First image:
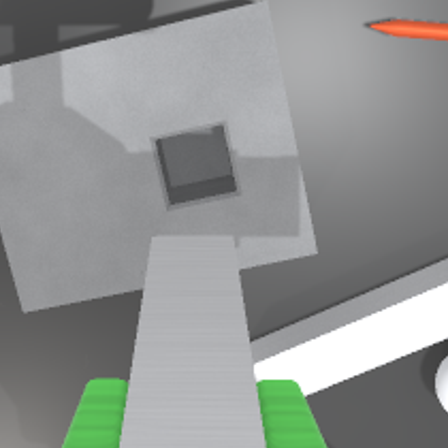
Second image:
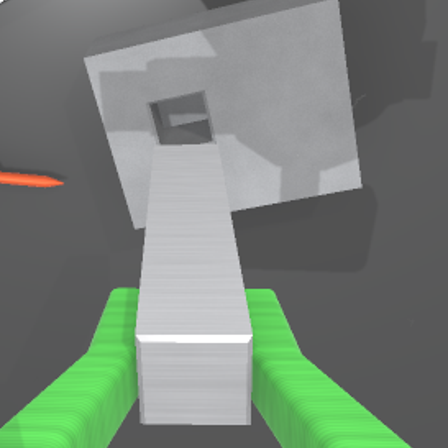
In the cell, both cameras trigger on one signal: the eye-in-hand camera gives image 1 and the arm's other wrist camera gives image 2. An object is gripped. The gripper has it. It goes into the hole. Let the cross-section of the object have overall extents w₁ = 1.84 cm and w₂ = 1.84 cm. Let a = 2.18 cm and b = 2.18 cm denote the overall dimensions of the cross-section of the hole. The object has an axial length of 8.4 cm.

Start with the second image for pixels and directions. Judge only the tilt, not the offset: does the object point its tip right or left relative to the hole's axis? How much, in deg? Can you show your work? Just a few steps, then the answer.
Tip at (186, 172)
50 mm back along its center line: (189, 266)
If it were straight, that would be at (188, 276)
The difference has a component of 2.0 px right
At about 4.63 px/mm, that's 2.0 / 4.63 = 0.4 mm
Its rear end leans asin(0.4 / 50) = 0° that way
Final answer: 0°
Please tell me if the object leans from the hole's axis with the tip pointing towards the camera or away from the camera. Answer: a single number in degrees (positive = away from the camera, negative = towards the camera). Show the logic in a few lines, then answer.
If it were straight, the object would be seen about 27° from end-on
It's seen about 24° from end-on
Its rear end leans 27 - 24 = 3° towards the camera, so its tip points away from the camera
Final answer: 3
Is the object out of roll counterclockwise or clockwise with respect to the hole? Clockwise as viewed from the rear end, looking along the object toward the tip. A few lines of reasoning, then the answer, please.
Across its tip, its midline runs from (158, 173) to (214, 172)
Matched to the hole, that would run from (158, 178) to (214, 166)
So it's rolled about 11° clockwise
Final answer: Clockwise
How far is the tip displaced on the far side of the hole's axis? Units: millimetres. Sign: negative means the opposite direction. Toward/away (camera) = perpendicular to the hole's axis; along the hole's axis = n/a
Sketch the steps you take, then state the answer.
Tip at (186, 172), hole at (181, 124)
Gap along the axis ≈ 67.4 mm
Pushed straight in, it lands at (185, 97)
Its miss has a component of 27.2 px towards the camera
Scale that way ≈ 2.31 px/mm
Offset = 27.2 / 2.31 = 11.8 mm
Final answer: -11.8
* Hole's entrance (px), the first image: (196, 166)
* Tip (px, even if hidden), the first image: (193, 272)
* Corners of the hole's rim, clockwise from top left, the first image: (154, 140), (223, 125), (237, 191), (170, 206)
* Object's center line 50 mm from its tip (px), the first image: (193, 383)
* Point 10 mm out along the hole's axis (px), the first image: (196, 172)
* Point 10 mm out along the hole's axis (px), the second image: (181, 133)
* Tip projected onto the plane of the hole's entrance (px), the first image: (191, 202)
